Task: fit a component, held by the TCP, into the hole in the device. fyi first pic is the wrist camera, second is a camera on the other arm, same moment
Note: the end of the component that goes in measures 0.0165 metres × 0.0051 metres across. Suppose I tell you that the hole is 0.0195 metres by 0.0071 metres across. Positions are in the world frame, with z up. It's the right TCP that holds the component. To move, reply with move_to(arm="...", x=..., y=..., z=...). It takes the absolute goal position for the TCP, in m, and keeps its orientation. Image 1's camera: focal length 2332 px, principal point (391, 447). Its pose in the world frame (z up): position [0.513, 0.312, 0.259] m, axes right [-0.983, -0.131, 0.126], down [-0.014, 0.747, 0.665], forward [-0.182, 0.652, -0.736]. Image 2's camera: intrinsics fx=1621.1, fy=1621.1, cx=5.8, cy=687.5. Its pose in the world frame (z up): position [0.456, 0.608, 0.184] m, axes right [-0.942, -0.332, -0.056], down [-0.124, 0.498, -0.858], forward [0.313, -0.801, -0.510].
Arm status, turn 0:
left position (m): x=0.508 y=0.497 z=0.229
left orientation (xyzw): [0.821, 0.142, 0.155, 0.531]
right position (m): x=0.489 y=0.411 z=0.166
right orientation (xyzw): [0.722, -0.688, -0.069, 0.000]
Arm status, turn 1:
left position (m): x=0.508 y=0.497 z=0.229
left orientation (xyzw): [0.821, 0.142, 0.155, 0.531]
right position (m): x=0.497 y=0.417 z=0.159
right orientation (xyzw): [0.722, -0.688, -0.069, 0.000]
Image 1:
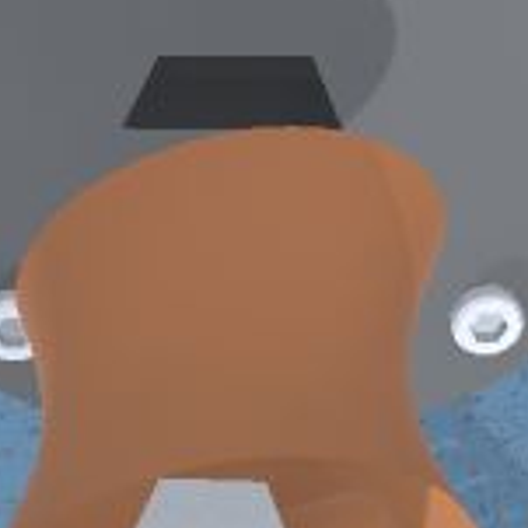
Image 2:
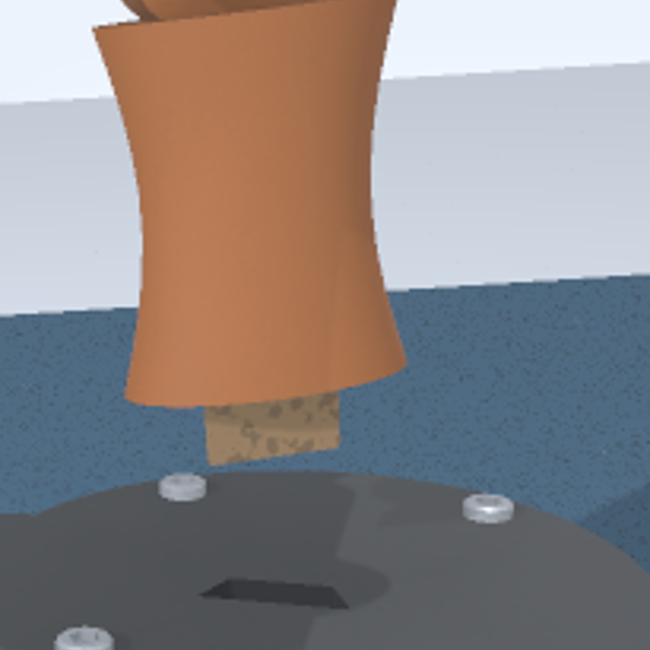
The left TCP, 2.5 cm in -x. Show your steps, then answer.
Now at x=0.508 y=0.497 z=0.229
Move by x=-0.025 y=0.000 z=0.000
x: 0.508 - 0.025 = 0.483
y: 0.497 + 0.000 = 0.497
z: 0.229 + 0.000 = 0.229
Final answer: move_to(arm="left", x=0.483, y=0.497, z=0.229)
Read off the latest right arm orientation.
[0.722, -0.688, -0.069, 0.000]
